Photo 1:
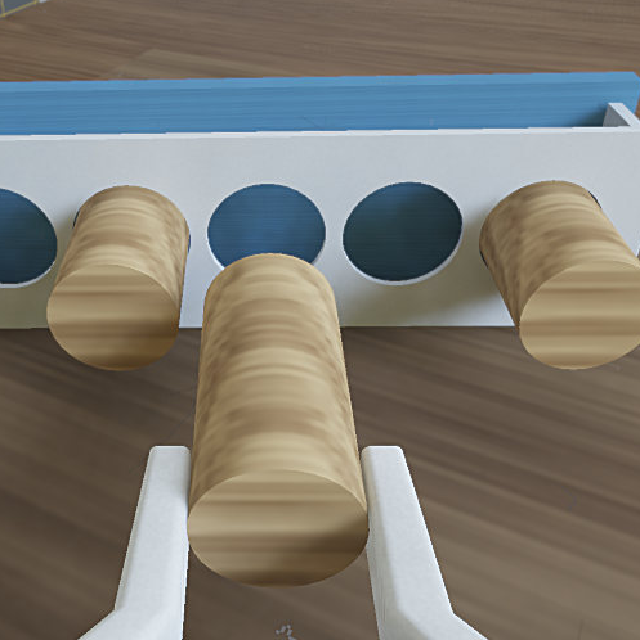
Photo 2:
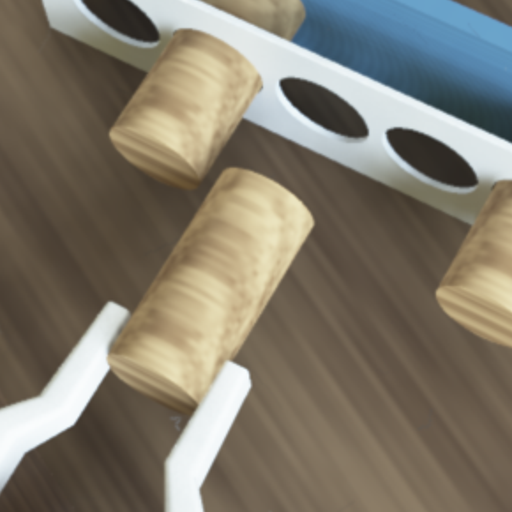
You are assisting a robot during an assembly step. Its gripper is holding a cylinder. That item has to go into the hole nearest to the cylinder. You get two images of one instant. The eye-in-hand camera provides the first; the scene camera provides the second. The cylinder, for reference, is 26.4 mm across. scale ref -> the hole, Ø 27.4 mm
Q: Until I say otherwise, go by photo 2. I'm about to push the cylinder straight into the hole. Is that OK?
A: Yes. It's lined up and straight, so slide it straight in.
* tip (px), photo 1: [269, 309]
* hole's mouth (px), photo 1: [266, 237]
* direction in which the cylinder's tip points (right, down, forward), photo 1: [0.03, -0.58, 0.81]
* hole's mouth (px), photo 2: [322, 110]
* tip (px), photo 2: [267, 199]
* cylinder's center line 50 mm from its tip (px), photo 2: [164, 366]
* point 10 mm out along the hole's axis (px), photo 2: [303, 141]
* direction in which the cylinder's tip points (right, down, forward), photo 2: [0.47, -0.78, 0.42]
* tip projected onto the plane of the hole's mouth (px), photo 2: [322, 110]
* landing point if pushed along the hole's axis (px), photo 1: [266, 236]
